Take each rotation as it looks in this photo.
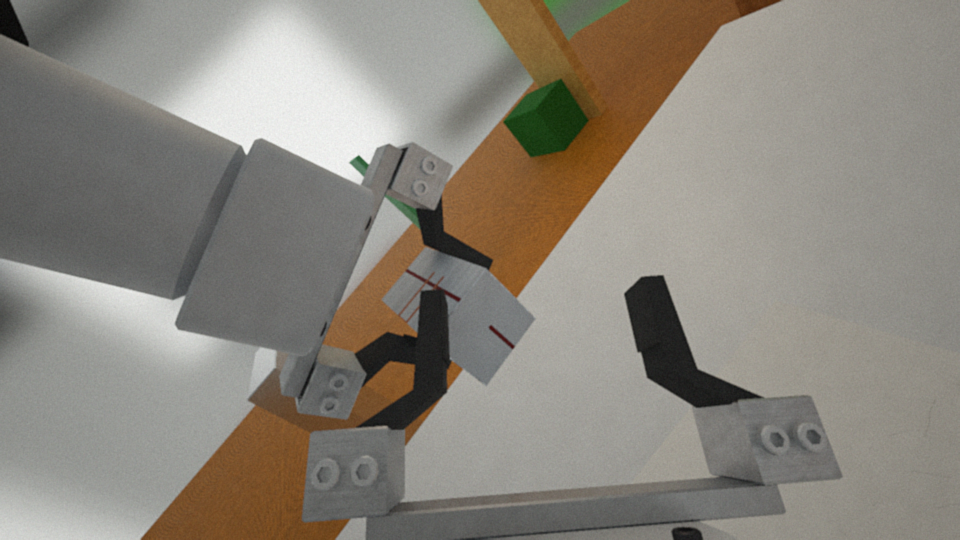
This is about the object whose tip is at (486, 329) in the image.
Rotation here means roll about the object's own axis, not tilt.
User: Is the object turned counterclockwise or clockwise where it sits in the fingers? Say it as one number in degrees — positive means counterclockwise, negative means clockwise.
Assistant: -18
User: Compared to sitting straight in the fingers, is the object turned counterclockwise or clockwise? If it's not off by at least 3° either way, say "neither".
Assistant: clockwise
